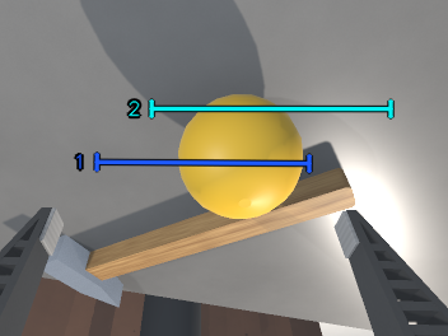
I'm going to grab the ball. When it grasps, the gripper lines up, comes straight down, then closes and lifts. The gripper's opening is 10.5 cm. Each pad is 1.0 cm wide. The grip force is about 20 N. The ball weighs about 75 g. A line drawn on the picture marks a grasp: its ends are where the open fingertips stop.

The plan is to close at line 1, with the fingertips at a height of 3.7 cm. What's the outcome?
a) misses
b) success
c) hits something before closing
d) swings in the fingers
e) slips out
b
